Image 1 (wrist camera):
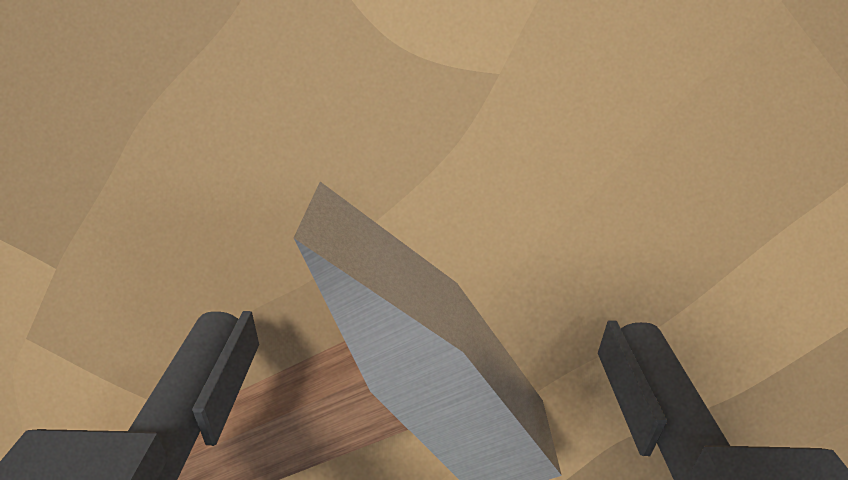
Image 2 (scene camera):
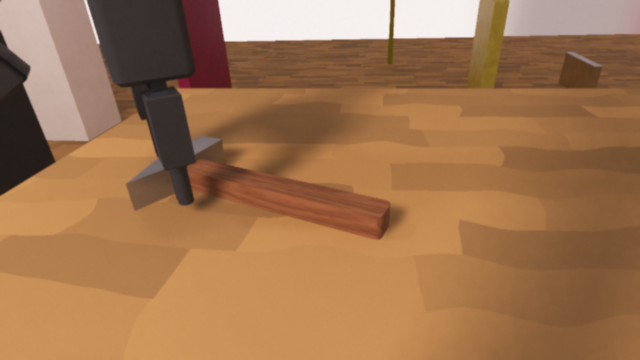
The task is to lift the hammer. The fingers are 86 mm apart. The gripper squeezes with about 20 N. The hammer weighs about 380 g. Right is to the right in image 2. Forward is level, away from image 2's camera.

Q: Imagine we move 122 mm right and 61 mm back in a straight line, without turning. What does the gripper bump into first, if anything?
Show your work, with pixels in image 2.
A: Path of the gripper's tip: (172, 174) to (316, 210)
Height above the table: 10 mm to 10 mm
After 24 mm, a finger hits the hammer at (185, 144).
Answer: The hammer
